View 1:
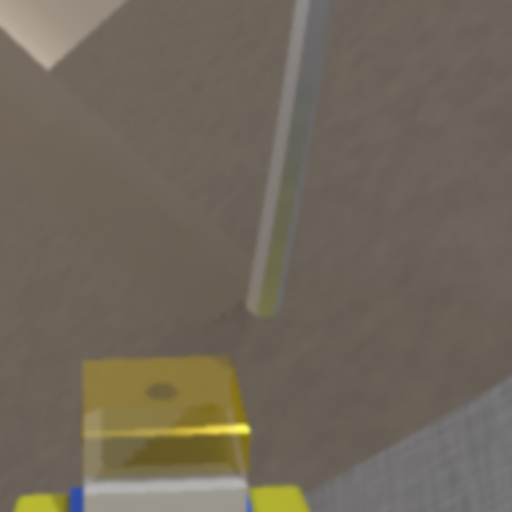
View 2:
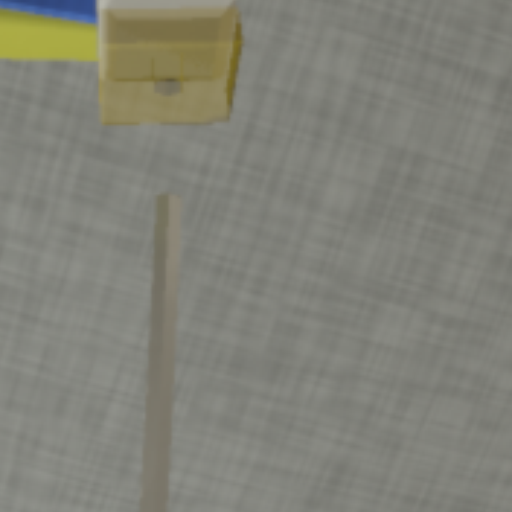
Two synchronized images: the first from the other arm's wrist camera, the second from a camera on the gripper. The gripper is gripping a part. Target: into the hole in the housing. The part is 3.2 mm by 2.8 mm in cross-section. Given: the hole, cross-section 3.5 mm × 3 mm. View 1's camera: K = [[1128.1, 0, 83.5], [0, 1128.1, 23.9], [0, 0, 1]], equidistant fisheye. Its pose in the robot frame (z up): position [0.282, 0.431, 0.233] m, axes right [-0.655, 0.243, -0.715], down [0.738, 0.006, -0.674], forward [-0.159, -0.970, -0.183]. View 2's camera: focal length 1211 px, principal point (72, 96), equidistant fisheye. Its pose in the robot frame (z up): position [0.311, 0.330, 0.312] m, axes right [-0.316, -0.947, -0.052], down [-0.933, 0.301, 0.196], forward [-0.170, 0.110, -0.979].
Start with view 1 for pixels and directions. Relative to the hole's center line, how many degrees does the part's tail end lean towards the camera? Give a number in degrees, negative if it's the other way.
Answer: +4
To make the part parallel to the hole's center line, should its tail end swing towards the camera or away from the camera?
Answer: away
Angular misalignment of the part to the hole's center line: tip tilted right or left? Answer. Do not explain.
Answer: left
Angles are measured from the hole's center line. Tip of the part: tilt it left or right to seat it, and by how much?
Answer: Right by 7°
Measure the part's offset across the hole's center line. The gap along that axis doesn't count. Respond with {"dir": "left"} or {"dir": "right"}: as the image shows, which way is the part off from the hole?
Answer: {"dir": "right"}
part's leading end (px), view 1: (262, 310)
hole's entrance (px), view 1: (161, 391)
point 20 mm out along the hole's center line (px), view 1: (161, 193)
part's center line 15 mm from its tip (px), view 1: (289, 161)
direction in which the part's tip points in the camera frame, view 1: [-0.10, 0.96, 0.27]
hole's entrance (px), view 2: (168, 87)
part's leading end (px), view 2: (168, 197)
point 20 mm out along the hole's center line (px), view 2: (180, 256)
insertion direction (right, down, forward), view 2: [-0.01, -0.82, 0.57]
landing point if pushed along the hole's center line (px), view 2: (164, 134)
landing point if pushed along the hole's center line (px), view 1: (259, 387)
